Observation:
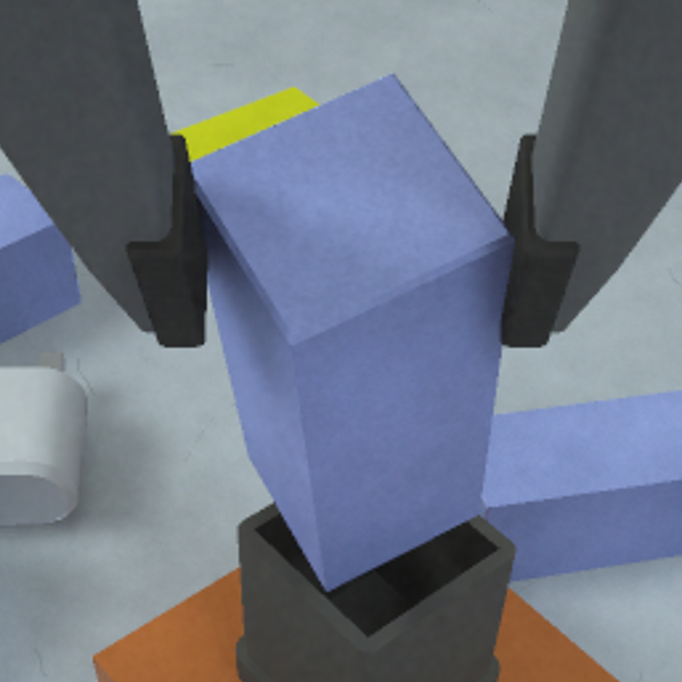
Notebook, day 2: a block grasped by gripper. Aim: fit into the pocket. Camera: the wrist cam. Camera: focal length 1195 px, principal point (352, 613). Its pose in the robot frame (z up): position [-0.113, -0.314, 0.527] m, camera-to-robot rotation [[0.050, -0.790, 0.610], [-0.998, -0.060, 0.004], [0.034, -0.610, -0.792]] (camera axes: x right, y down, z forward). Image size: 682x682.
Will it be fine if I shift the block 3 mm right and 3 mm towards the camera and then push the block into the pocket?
Not yet. Swing the block's top 3 deg right and 16 deg away from the camera, pivoting on its tip. Roll it 12 deg counterclockwise, as seen from its top. Then make that move, and slide it straight in.
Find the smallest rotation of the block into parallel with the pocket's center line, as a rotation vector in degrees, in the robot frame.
[3, 16, 0]
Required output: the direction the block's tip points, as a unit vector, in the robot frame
[0.27, -0.05, -0.96]
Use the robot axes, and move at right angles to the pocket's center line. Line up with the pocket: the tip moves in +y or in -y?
-y
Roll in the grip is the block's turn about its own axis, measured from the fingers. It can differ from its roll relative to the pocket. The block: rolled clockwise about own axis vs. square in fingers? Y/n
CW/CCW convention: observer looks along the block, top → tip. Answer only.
no
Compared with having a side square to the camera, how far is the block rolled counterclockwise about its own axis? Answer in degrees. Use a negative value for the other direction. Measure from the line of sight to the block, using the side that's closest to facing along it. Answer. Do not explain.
+25
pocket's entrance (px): (376, 538)
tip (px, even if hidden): (362, 487)
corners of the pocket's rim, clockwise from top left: (253, 529), (383, 451), (499, 548), (368, 637)
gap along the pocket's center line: 10 mm
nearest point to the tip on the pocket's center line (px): (379, 501)
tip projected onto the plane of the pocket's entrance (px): (360, 524)
